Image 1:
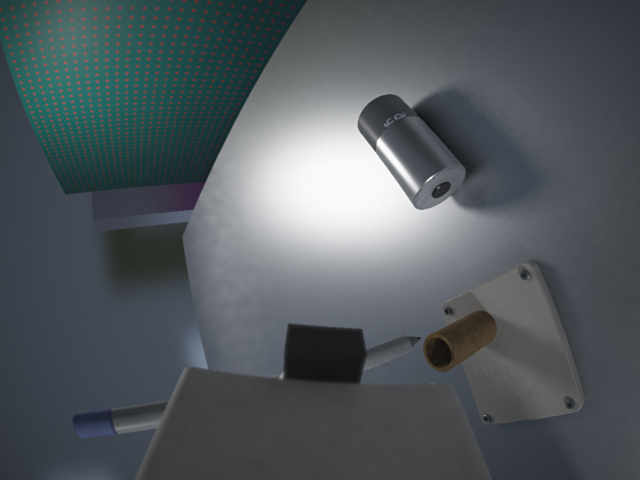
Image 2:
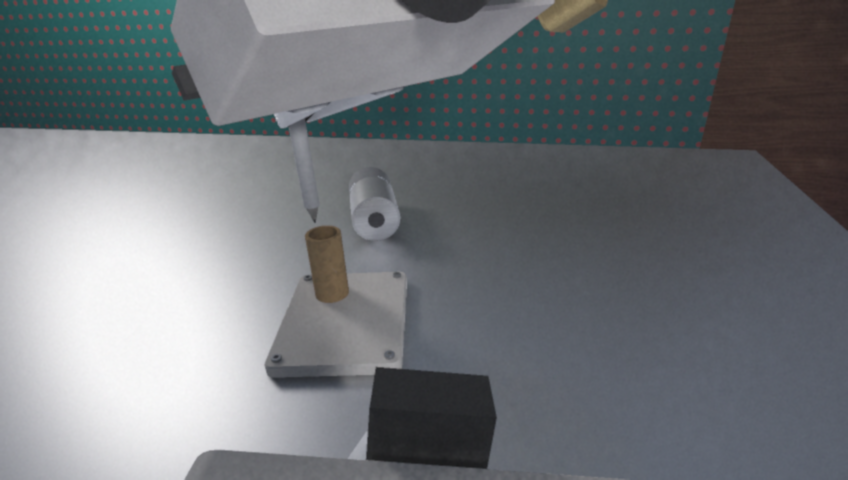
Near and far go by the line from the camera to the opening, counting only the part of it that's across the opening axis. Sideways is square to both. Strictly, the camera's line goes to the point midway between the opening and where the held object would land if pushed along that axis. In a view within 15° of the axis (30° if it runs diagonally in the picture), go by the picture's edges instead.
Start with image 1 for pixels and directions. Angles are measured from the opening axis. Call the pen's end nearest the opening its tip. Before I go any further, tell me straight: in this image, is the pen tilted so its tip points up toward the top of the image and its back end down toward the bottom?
No
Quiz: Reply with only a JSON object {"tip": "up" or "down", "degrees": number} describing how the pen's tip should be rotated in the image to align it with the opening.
{"tip": "up", "degrees": 2}
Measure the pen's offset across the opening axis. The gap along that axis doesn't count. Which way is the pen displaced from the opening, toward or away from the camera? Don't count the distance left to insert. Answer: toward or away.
away
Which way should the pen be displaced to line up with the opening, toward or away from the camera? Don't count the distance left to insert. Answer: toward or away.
toward
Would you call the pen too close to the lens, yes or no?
No
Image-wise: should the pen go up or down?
Down
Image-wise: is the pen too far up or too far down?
Too far up
